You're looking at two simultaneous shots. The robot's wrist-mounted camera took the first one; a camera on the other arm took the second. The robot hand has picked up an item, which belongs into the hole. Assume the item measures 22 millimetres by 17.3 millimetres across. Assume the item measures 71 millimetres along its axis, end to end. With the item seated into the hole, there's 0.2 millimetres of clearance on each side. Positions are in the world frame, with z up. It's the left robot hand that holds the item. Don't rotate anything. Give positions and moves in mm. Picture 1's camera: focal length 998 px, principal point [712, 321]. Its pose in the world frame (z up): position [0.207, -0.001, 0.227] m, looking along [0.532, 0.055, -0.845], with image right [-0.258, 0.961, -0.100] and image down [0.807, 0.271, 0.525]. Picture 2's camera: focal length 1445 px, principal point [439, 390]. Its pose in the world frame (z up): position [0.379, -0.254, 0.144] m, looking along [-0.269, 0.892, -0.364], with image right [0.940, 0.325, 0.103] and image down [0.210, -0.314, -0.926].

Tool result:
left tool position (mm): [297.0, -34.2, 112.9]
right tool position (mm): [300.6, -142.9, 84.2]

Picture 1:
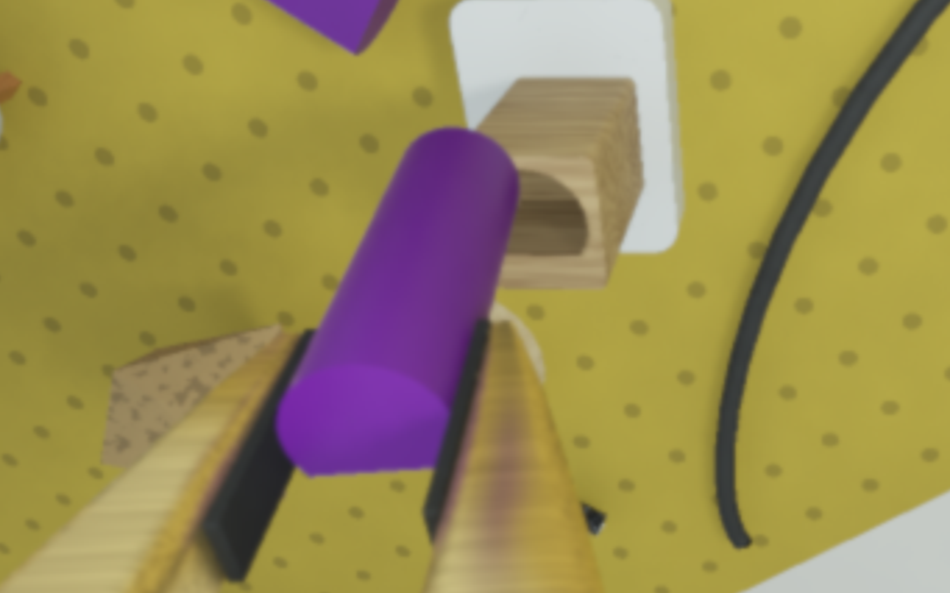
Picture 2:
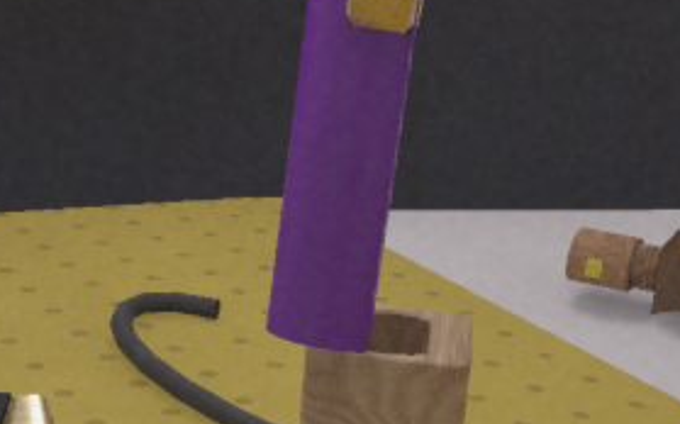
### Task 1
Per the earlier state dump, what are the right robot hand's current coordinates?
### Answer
[300.6, -142.9, 84.2]
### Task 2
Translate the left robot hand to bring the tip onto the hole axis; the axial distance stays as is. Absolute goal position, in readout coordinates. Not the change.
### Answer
[303.0, -20.6, 112.9]
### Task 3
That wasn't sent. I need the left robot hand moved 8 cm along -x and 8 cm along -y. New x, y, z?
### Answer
[217.0, -114.2, 112.9]
